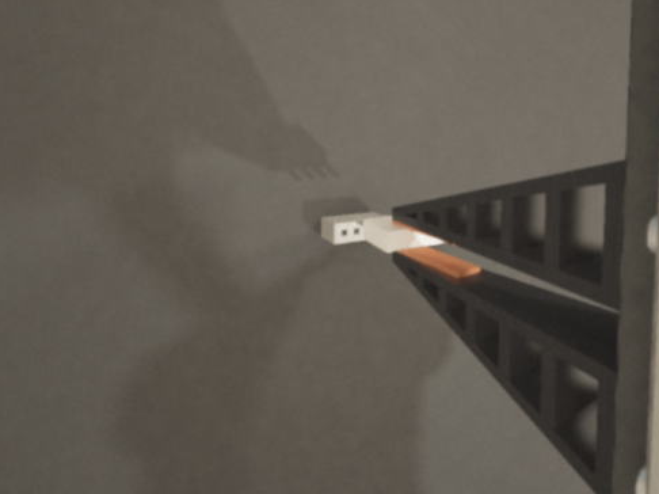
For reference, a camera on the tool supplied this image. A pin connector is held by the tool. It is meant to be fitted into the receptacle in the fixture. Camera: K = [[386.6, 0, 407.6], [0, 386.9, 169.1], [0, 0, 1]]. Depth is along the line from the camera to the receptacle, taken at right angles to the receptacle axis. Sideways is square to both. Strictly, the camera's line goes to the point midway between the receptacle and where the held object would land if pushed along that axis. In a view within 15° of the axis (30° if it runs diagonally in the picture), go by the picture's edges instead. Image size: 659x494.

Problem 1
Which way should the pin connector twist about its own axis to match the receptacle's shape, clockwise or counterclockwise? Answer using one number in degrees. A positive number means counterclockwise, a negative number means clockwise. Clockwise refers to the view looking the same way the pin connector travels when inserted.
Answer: -1
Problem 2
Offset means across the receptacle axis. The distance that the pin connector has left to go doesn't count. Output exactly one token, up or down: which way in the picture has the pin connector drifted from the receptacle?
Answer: up
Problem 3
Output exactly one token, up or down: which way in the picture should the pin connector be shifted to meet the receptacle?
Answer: down
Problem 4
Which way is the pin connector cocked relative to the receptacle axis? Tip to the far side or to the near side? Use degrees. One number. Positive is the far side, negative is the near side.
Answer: 2
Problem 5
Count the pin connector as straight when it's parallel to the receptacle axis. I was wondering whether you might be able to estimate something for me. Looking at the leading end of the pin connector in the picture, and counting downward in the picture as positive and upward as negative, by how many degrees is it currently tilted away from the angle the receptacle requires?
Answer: -2°
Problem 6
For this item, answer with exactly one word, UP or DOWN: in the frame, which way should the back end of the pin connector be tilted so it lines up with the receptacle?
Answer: UP
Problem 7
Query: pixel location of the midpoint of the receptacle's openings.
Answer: [362, 230]
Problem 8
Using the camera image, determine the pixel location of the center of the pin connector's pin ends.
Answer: [377, 218]
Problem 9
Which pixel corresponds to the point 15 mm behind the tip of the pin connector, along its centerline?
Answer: [397, 227]
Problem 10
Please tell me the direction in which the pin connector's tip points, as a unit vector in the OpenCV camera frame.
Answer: [-0.50, -0.09, 0.86]
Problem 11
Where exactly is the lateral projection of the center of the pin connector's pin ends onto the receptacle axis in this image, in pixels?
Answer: [375, 235]
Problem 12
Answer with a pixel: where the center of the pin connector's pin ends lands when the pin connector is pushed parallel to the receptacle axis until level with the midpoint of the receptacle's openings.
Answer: [364, 213]
